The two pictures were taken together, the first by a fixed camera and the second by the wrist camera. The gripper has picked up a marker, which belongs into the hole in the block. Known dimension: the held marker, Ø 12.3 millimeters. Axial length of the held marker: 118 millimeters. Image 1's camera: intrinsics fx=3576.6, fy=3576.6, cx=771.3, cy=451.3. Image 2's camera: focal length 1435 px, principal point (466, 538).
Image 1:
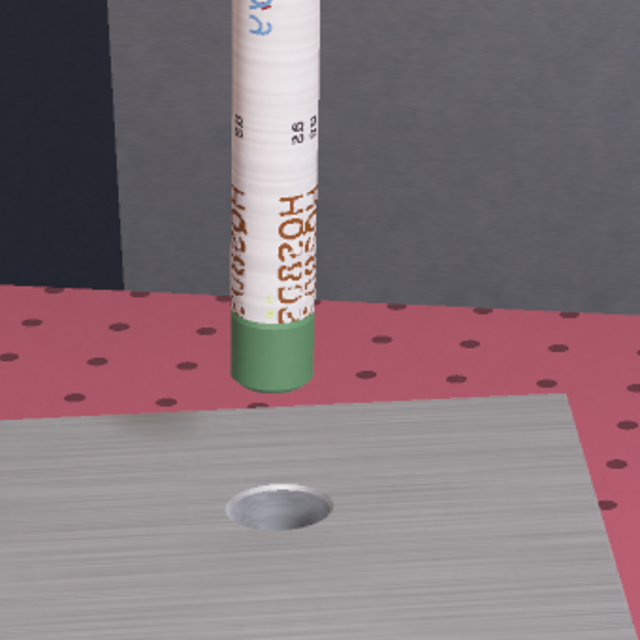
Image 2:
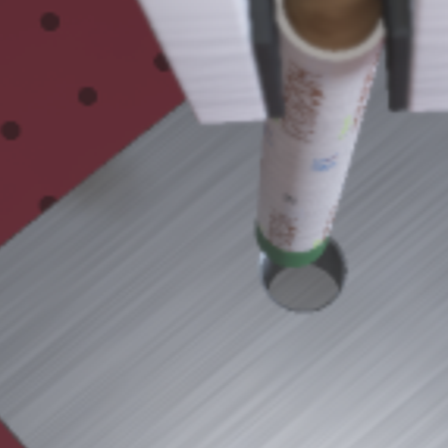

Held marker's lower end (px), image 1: (271, 378)
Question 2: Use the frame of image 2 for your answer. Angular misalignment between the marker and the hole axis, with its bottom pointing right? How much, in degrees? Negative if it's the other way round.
-3
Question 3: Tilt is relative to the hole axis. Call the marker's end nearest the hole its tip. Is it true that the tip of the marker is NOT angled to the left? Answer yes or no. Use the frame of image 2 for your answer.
no
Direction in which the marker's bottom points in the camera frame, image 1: [-0.07, 0.89, 0.44]
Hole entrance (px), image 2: (302, 269)
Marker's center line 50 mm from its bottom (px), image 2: (308, 140)
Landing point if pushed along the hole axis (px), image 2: (293, 261)
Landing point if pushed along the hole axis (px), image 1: (276, 500)
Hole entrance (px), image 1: (279, 507)
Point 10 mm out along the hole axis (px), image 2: (302, 256)
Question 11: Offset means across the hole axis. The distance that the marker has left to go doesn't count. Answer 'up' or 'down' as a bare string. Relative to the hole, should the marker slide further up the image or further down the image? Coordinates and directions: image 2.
down
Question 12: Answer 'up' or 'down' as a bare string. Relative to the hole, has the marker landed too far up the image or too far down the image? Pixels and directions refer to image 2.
up
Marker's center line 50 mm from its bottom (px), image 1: (275, 61)
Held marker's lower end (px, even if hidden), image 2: (291, 233)
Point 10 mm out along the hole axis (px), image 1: (277, 446)
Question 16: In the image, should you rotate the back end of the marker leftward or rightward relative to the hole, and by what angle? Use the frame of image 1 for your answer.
Leftward, 3°
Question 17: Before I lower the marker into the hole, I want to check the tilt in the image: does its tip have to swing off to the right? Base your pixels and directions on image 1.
Yes
